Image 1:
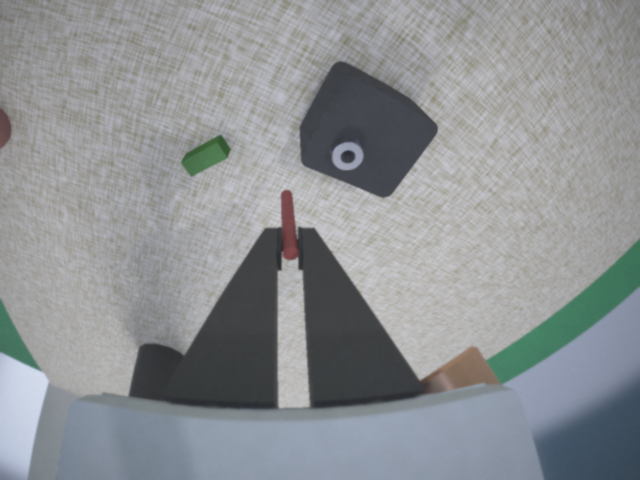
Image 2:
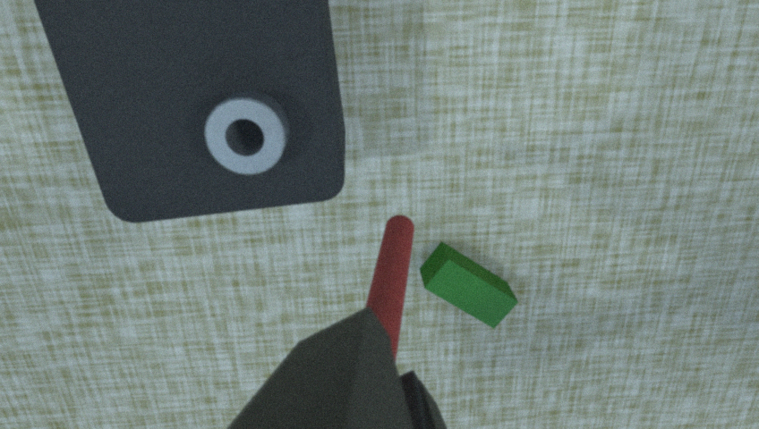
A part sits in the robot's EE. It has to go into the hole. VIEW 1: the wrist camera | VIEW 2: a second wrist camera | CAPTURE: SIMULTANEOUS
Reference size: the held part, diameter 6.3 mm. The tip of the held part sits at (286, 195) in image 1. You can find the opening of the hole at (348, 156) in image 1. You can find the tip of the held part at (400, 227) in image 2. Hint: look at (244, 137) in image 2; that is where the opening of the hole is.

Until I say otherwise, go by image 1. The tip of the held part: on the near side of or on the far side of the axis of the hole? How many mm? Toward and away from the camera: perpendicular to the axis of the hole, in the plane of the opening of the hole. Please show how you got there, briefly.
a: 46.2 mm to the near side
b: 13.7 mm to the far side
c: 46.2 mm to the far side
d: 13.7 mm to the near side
Image 1: tip at (286, 195), hole at (348, 156)
Image 2: tip at (400, 227), hole at (244, 137)
Let g be the gap along the axis, d the offset away from image 1's camera, and s the offset to the right in image 1
s ≈ -34.6 mm
In image 1 it looks 9.2 mm out along the axis: 0.5 g + 0.85 d + 0.18 s = 9.2
In image 2 it looks -3.7 mm out along the axis: 0.32 g - 0.93 d - 0.19 s = -3.7
Solving: g = 7.6 mm, d = 13.7 mm
=> b
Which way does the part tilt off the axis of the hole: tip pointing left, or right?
left
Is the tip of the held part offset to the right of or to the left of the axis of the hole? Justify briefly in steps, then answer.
Tip at (286, 195), hole at (348, 156)
Gap along the axis ≈ 7.8 mm
Pushed straight in, it lands at (286, 187)
Its miss has a component of 64.9 px left
Scale that way ≈ 1.88 px/mm
Offset = 64.9 / 1.88 = 34.5 mm
=> left
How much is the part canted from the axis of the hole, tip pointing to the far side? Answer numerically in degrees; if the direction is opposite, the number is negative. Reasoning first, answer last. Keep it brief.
Tip at (286, 195)
50 mm back along its center line: (290, 247)
If it were straight, that would be at (286, 266)
The difference has a component of 16.3 px to the near side
At about 1.75 px/mm, that's 16.3 / 1.75 = 9.3 mm
Its rear end leans asin(9.3 / 50) = 11° that way, so its tip points to the far side
=> 11
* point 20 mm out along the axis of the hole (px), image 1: (354, 177)
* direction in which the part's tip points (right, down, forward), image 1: [-0.12, -0.53, 0.84]
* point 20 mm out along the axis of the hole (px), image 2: (223, 167)
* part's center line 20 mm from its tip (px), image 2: (389, 281)
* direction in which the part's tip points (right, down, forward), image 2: [0.13, -0.46, 0.88]
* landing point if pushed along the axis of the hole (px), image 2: (396, 213)
